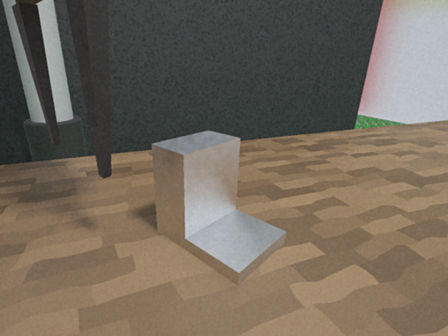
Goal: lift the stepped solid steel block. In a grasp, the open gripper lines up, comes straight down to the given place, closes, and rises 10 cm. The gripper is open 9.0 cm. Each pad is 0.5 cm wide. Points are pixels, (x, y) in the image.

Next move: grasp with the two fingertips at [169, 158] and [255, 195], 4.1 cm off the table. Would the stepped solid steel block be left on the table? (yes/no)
no
